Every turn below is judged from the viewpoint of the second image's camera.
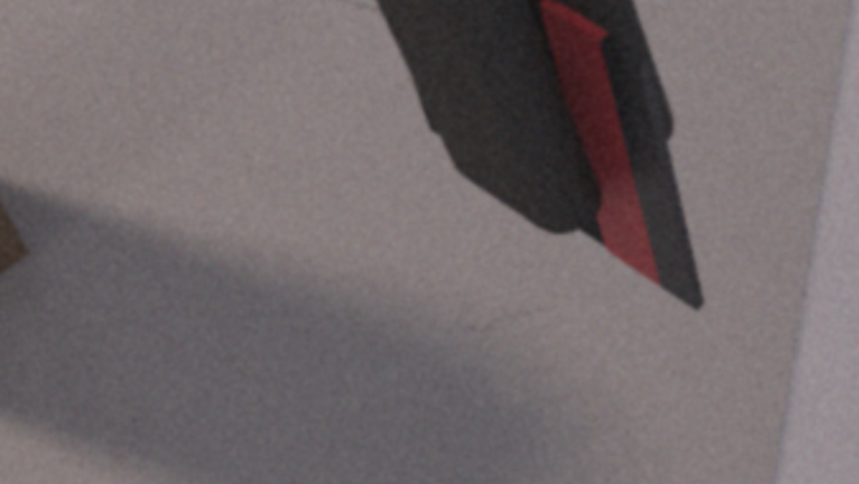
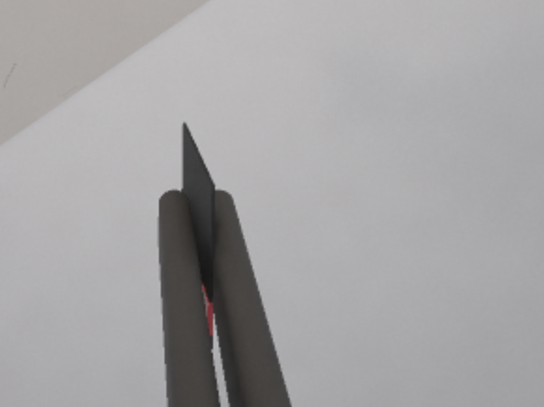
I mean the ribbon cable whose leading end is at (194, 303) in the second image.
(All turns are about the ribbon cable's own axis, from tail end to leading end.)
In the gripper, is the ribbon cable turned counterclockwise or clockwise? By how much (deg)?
6° counterclockwise

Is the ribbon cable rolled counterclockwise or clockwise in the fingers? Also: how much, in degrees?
6° counterclockwise

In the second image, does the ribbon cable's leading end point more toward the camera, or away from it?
away
